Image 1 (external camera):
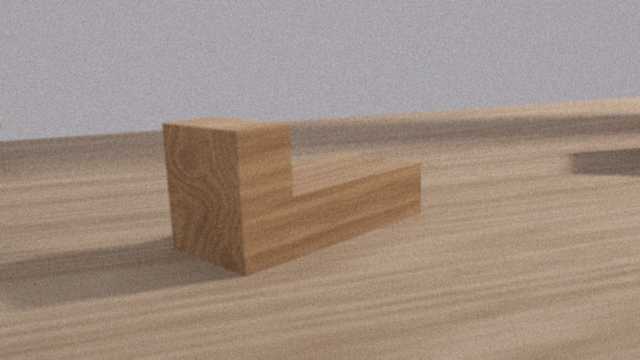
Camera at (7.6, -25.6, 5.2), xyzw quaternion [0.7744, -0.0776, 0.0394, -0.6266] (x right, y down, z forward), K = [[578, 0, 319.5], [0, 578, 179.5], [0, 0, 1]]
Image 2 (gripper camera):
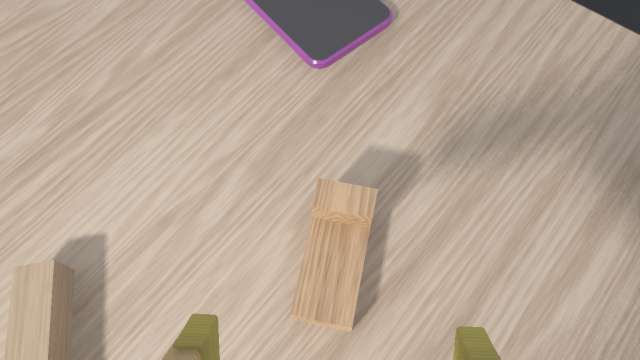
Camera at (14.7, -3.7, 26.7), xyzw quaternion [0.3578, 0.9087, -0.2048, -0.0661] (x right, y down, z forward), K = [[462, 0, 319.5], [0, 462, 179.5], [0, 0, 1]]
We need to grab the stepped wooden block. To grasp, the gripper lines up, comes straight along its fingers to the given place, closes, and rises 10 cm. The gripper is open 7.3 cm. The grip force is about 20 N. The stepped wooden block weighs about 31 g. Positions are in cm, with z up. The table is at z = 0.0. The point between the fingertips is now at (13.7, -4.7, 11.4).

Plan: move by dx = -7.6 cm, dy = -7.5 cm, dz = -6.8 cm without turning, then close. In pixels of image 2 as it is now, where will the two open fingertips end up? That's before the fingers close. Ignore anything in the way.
(274, 148) and (409, 153)

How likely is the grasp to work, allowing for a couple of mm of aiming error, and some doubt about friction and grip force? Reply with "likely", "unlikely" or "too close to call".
unlikely

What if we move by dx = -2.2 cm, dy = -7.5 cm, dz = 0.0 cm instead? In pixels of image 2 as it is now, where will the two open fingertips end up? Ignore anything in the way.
(147, 146) and (338, 152)
